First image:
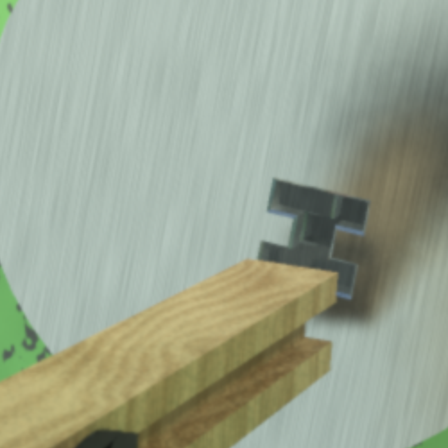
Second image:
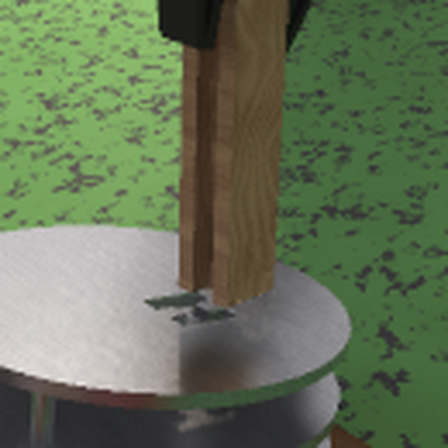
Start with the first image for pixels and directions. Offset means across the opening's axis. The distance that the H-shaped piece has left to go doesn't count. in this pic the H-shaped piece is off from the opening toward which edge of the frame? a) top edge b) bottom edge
b
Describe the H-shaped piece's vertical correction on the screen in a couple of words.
Move it up
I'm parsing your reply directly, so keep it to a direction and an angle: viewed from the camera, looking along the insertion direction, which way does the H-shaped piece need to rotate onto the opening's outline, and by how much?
clockwise 7.2°
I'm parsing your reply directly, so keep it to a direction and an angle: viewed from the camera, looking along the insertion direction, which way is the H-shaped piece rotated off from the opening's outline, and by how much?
counterclockwise 7.2°
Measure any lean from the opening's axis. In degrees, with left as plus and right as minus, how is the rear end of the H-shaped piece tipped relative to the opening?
+6.0°
